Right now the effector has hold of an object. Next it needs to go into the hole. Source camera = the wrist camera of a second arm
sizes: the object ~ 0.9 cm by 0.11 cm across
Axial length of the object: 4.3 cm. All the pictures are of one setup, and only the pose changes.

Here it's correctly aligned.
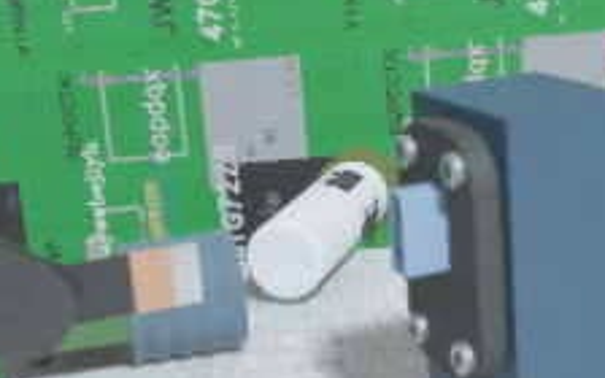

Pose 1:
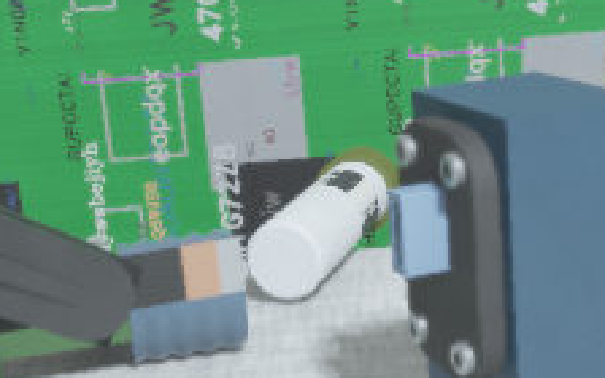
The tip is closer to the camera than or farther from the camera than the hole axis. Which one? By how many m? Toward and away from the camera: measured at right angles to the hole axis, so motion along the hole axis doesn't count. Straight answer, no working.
Farther, 0.0237 m
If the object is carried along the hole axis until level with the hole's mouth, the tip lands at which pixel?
[345, 244]
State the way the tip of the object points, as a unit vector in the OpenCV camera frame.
[0.92, -0.17, 0.36]

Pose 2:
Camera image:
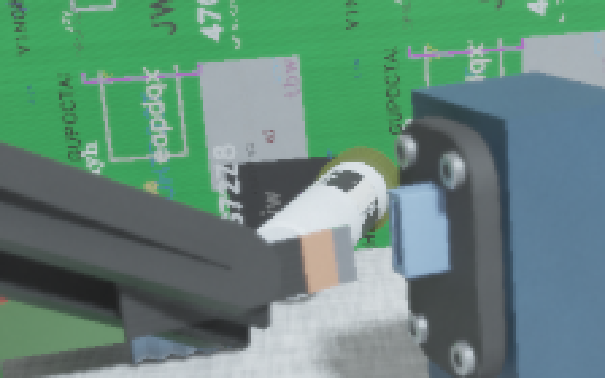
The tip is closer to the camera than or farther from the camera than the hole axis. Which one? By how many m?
Farther, 0.0045 m
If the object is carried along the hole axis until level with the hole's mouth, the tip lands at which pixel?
[387, 245]
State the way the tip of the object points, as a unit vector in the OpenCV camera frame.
[0.72, -0.20, 0.67]

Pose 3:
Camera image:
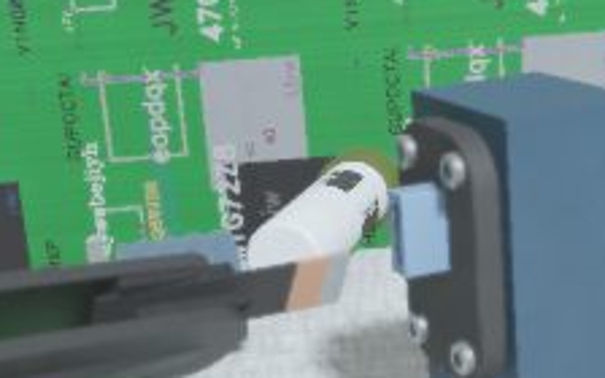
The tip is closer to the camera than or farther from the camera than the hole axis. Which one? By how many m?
Closer, 0.0014 m
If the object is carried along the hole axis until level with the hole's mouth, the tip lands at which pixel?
[405, 264]
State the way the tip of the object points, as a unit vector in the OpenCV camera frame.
[0.76, -0.16, 0.63]

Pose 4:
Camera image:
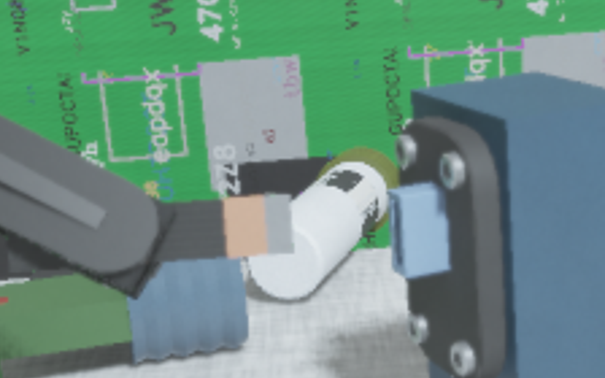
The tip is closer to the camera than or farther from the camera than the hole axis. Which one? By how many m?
Closer, 0.0008 m
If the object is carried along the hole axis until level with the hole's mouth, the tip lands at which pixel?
[393, 205]
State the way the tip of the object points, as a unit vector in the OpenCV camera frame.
[1.00, -0.07, 0.03]

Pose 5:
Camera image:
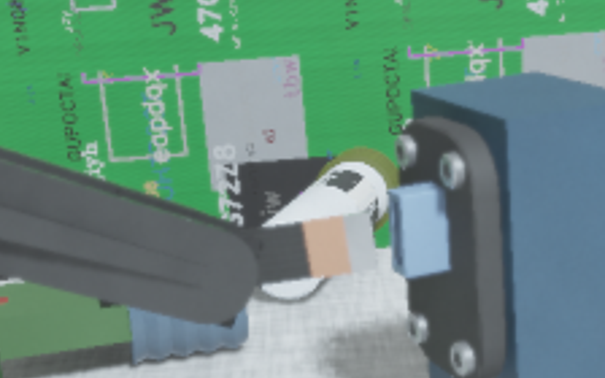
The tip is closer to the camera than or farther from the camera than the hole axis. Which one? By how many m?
Closer, 0.0067 m
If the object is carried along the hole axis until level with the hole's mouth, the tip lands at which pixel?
[413, 233]
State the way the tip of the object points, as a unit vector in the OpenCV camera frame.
[0.99, -0.14, -0.05]
